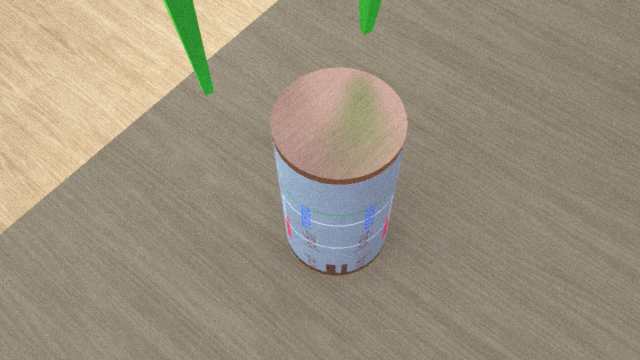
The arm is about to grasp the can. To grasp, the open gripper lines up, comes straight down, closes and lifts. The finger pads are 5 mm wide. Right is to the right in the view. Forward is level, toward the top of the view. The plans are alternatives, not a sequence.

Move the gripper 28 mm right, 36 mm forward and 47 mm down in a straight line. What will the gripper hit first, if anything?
Nothing

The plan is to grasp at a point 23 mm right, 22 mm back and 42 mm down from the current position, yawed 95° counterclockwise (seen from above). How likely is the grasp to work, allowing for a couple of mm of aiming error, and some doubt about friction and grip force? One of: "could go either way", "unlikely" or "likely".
likely

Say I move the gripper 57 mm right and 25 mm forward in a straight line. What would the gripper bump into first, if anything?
Nothing

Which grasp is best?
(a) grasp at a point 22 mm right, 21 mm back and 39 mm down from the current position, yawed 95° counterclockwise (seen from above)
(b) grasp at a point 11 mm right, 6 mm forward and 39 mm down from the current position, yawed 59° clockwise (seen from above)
(a)

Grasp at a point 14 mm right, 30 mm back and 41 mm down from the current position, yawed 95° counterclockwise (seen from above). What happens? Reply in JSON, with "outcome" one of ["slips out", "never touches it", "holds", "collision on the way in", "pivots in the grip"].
{"outcome": "holds"}

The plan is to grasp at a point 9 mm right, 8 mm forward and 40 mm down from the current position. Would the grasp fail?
Yes
